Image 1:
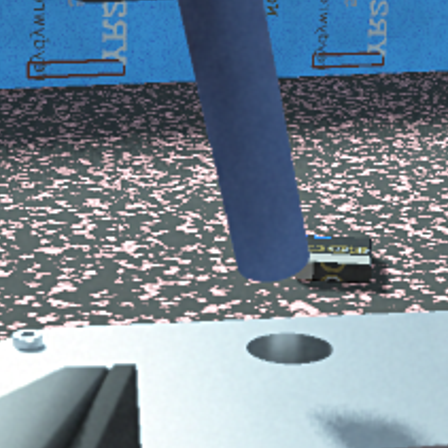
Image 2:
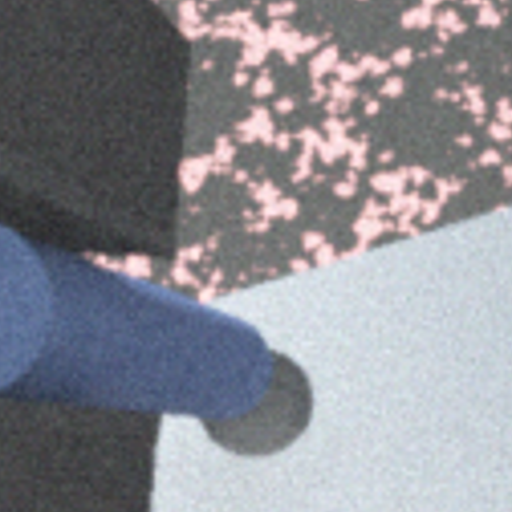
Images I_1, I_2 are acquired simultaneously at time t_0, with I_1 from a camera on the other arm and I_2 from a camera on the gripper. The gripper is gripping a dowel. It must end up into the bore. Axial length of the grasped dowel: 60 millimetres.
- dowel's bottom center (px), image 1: [273, 260]
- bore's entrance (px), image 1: [289, 348]
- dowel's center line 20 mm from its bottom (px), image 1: [247, 131]
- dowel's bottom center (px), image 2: [220, 367]
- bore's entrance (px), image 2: [255, 401]
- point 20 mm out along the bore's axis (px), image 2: [243, 321]
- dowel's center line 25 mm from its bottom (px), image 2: [145, 349]
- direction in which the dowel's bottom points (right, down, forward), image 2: [0.20, 0.03, 0.98]
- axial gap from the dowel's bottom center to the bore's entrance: 13.1 mm
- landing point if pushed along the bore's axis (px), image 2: [230, 415]
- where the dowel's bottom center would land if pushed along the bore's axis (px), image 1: [270, 350]
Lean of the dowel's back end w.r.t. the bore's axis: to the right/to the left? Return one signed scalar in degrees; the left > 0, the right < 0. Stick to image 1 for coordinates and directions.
11
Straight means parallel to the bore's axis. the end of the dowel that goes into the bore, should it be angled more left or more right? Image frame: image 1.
left
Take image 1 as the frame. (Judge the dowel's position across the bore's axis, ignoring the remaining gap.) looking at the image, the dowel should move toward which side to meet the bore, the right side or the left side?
the right side
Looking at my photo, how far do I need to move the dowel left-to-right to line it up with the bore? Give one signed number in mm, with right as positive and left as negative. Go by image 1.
+2.7 mm
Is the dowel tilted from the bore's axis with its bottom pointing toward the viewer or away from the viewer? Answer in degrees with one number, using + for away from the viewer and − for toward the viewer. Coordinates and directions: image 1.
18
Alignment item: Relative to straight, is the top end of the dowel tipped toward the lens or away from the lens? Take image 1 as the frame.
The top end is tipped 18° toward the lens.
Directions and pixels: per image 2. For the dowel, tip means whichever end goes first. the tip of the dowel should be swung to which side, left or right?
left
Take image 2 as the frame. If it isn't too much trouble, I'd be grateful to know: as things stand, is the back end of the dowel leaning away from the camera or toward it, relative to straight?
Toward
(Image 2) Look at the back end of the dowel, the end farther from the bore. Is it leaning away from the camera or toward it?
Toward it
